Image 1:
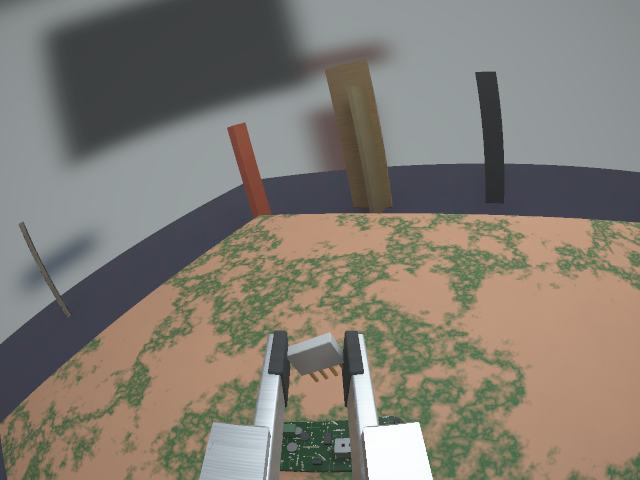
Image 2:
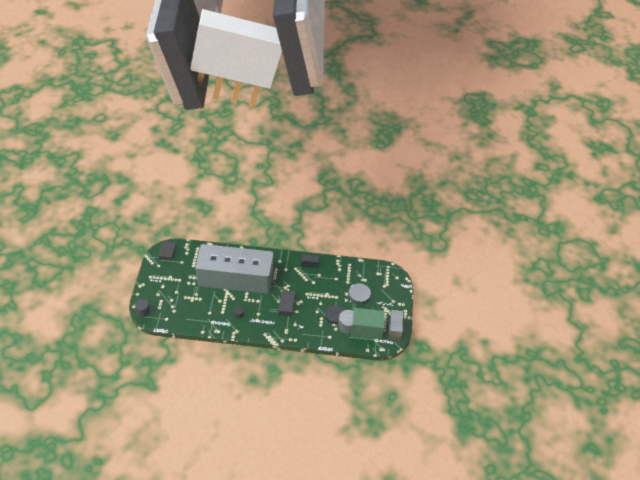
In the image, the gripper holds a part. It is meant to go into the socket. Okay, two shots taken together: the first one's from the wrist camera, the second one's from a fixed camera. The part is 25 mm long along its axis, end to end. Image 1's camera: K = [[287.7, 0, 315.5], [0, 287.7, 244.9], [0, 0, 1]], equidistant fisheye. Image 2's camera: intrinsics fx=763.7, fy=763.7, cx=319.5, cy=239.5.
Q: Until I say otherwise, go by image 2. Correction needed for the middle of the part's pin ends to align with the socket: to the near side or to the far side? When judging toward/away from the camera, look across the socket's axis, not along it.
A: Far side
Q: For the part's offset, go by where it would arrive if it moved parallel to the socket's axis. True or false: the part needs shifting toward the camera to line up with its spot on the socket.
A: False
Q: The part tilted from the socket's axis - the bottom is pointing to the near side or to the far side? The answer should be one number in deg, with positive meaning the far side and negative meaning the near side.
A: 3
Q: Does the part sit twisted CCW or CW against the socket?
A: It sits twisted 5° CCW.
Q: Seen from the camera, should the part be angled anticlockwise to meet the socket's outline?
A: No
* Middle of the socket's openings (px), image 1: (354, 444)
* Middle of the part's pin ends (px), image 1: (331, 376)
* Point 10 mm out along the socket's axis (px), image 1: (352, 439)
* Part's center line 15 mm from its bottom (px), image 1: (317, 358)
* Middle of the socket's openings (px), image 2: (234, 259)
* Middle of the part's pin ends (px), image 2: (224, 99)
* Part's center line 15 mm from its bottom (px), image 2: (235, 57)
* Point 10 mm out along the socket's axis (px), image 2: (233, 242)
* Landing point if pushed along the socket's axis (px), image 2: (236, 267)
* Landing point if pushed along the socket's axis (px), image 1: (352, 440)
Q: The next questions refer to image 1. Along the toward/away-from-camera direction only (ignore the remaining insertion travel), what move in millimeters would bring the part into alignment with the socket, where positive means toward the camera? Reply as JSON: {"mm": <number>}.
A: {"mm": 3.6}
